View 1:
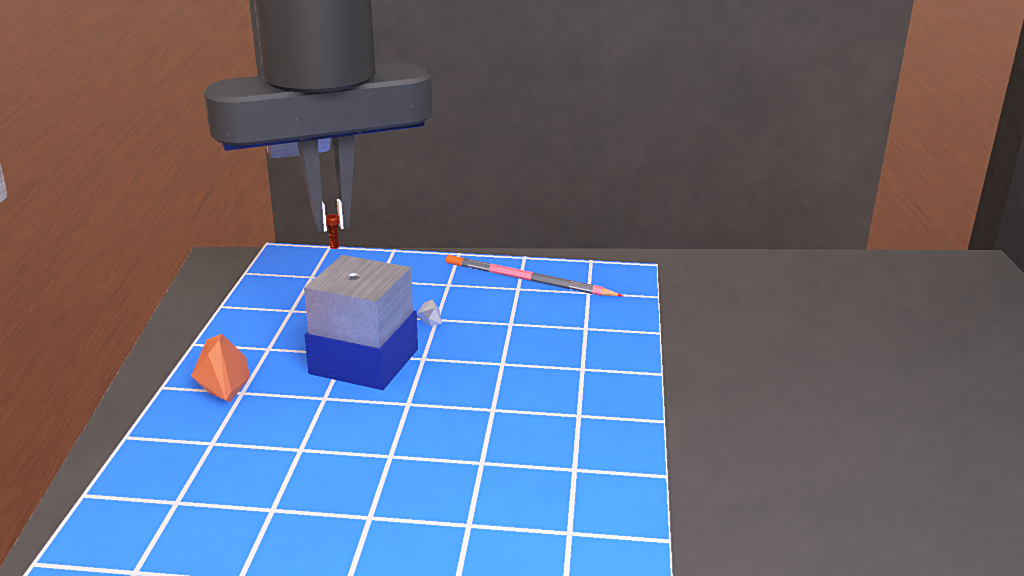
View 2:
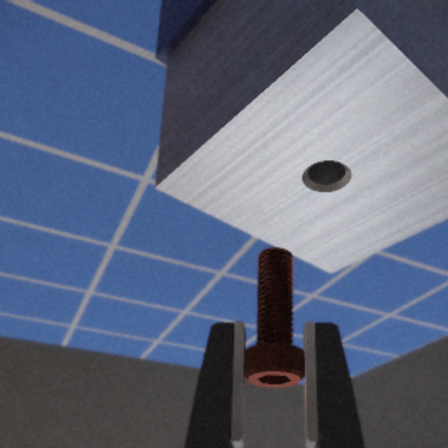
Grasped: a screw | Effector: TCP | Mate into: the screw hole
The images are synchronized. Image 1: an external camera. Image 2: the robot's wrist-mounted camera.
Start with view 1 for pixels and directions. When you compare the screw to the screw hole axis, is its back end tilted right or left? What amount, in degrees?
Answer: 1° left

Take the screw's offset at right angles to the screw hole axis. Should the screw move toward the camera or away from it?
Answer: toward

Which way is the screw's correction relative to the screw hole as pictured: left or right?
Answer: Right

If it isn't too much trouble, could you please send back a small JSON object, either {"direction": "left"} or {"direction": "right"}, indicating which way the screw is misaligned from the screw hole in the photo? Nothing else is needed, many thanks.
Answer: {"direction": "left"}

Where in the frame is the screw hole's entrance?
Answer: (353, 276)

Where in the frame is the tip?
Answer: (334, 247)

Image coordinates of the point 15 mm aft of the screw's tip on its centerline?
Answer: (332, 226)

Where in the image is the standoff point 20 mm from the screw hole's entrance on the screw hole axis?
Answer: (351, 248)

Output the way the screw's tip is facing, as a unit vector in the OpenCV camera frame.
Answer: [0.00, 0.88, 0.47]

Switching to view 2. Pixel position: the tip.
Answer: (275, 255)

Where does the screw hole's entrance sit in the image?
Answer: (326, 177)

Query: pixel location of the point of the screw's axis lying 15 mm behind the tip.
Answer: (274, 339)

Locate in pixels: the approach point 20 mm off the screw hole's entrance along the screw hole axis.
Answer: (330, 270)

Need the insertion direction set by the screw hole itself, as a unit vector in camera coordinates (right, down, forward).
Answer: [0.00, -0.94, 0.35]

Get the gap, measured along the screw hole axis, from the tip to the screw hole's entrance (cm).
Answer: 2.03

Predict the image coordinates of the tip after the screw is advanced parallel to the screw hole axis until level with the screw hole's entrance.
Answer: (275, 156)

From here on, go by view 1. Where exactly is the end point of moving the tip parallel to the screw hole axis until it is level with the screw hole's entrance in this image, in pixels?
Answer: (336, 275)
